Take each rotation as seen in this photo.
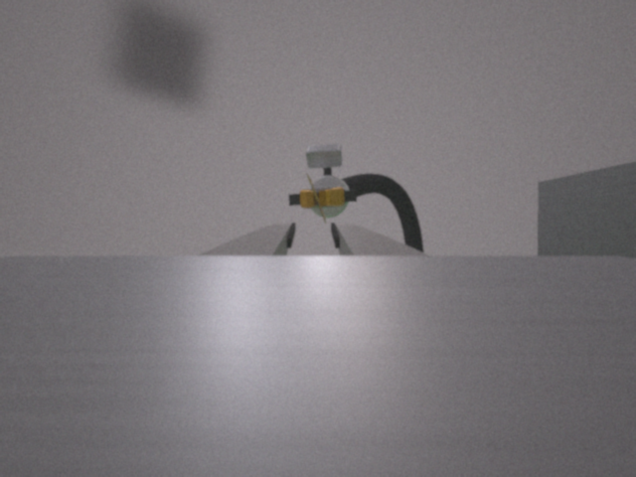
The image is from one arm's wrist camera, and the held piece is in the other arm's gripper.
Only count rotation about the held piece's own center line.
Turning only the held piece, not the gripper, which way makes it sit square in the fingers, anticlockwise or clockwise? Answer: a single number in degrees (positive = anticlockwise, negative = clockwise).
-17
